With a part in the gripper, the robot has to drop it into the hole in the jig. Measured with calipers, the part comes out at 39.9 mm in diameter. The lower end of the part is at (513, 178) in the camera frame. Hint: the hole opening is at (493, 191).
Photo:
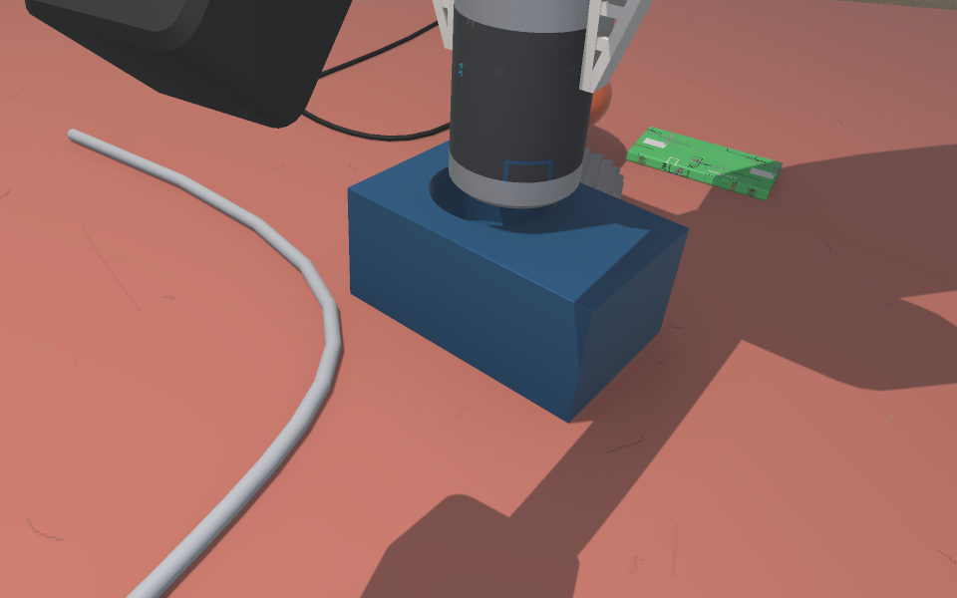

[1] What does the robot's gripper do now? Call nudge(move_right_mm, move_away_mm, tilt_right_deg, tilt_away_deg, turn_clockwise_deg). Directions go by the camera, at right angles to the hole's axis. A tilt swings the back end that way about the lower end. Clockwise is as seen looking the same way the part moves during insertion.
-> nudge(-5.8, 5.2, 1, 1, 0)
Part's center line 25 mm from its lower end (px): (520, 100)
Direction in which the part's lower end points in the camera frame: [-0.05, 0.79, 0.61]
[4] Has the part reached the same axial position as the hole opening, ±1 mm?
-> No
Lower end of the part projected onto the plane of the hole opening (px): (511, 201)
